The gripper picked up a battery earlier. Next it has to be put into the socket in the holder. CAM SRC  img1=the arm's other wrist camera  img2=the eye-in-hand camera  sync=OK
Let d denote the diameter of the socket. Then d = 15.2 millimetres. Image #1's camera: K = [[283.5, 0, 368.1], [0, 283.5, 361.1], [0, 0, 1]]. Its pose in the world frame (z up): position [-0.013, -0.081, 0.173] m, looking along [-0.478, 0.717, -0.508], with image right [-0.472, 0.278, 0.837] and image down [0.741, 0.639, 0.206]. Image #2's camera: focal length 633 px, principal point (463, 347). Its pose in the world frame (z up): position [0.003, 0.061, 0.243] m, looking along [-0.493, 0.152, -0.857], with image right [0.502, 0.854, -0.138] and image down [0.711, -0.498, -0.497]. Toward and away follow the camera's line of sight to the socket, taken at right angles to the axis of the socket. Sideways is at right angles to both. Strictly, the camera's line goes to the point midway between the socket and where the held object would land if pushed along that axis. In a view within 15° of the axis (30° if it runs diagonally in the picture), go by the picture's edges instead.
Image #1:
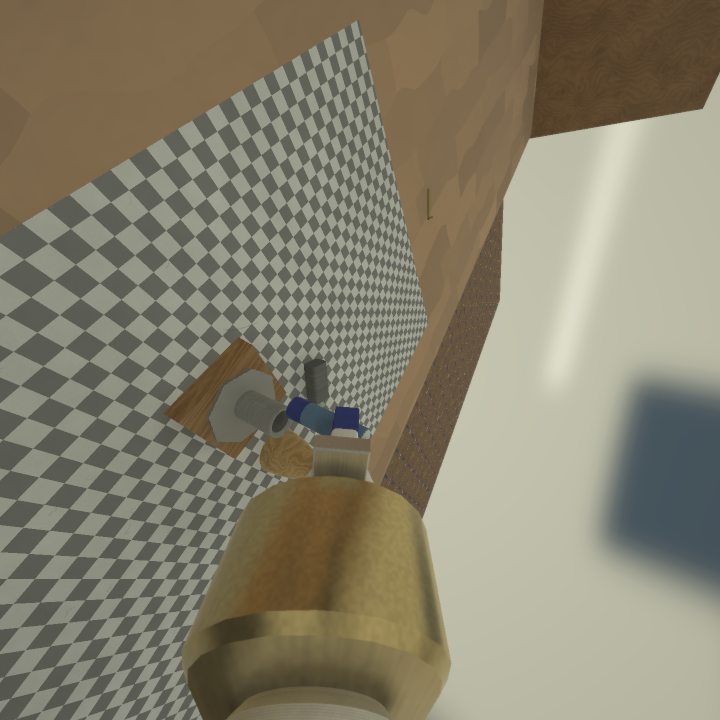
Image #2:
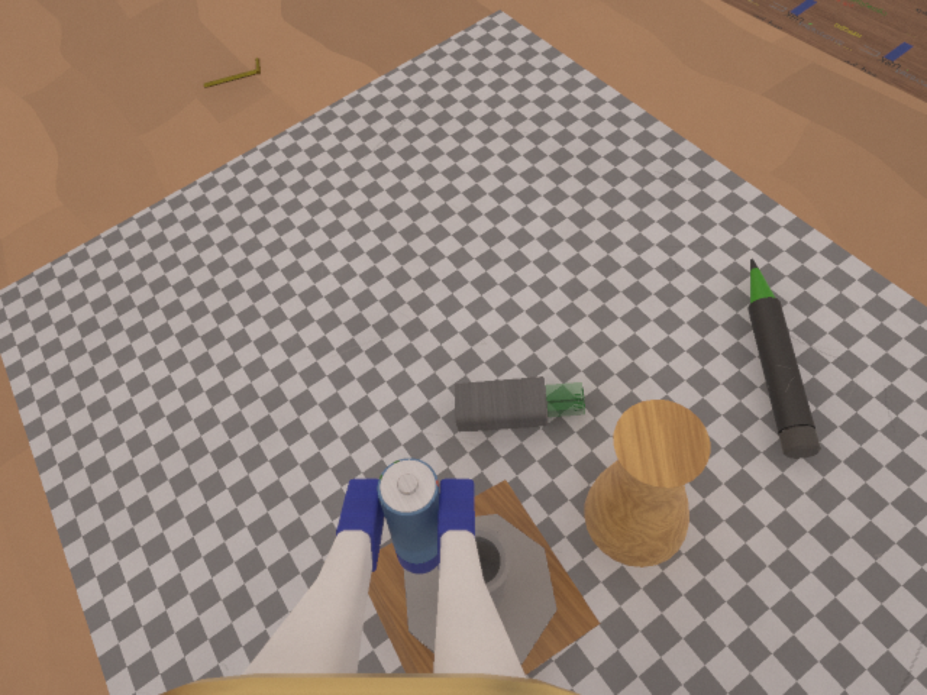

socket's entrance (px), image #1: (282, 422)
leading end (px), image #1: (293, 407)
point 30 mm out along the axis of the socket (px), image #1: (319, 441)
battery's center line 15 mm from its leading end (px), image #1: (313, 416)
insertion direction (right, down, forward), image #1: [-0.87, -0.30, 0.39]
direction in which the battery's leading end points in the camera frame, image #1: [-0.87, -0.30, 0.39]
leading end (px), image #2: (420, 549)
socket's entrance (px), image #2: (476, 558)
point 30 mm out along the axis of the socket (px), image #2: (478, 526)
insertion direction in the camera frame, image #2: [0.00, 0.57, 0.82]
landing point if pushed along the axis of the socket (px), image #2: (422, 559)
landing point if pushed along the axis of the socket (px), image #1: (281, 401)
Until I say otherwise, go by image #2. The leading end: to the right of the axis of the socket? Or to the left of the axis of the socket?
left
